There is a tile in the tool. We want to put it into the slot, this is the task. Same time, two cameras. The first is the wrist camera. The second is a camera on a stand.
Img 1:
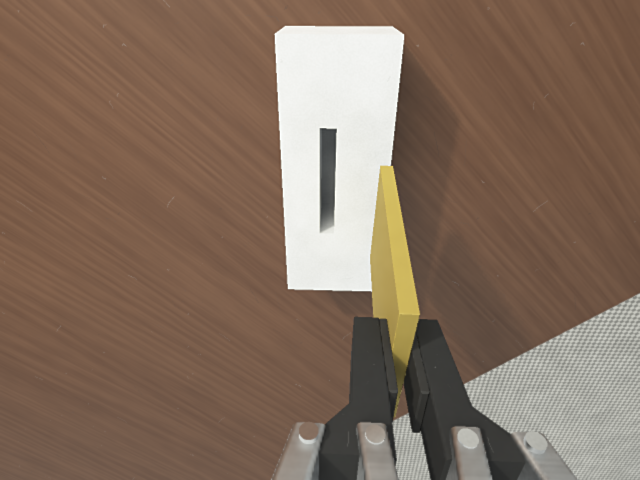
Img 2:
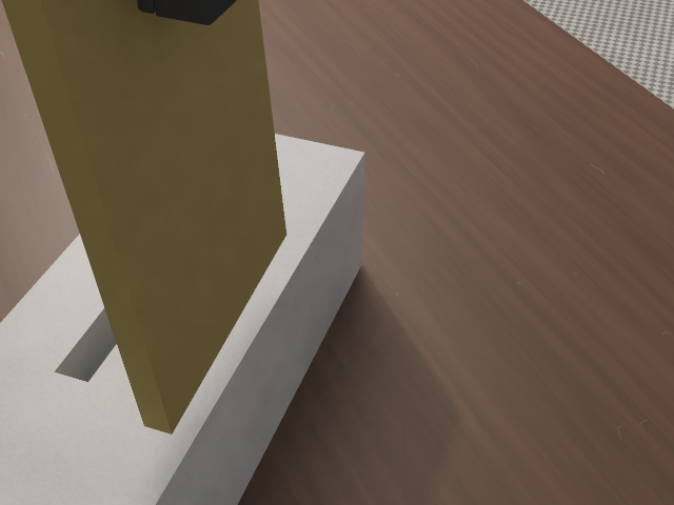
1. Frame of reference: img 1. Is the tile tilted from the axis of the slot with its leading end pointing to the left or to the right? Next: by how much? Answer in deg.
right, 1.9°
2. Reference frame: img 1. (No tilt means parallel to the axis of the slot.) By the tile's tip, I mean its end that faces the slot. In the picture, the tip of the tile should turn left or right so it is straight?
left
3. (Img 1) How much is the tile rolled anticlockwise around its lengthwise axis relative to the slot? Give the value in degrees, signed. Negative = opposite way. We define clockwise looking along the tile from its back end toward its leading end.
-0.6
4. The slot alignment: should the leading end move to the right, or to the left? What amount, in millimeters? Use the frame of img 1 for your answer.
left, 24 mm
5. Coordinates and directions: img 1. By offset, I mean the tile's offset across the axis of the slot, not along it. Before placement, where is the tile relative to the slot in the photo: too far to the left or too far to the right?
It's too far to the right.
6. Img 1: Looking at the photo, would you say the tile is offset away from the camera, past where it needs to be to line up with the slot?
Yes
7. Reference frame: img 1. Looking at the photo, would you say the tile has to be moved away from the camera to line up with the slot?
No
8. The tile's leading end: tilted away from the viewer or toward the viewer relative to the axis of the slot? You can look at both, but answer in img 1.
toward
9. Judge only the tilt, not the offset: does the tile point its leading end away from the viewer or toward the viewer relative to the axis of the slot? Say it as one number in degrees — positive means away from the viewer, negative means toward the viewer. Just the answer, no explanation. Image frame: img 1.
-4.9
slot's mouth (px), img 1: (327, 184)
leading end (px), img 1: (380, 215)
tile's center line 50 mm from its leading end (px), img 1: (388, 289)
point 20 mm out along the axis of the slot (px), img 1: (326, 204)
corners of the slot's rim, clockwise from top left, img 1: (319, 128), (336, 128), (334, 233), (319, 233)
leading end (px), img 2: (222, 322)
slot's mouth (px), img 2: (139, 287)
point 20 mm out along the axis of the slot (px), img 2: (126, 214)
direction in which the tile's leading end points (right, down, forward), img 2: [0.05, 0.70, 0.71]
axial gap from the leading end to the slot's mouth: 9 mm
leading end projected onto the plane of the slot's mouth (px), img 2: (225, 353)
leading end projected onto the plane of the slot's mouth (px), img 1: (378, 207)
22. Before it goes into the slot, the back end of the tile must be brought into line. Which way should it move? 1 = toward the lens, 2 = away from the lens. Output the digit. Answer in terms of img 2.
2
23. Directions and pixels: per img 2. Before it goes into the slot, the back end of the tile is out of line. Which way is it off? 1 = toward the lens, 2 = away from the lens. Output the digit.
1
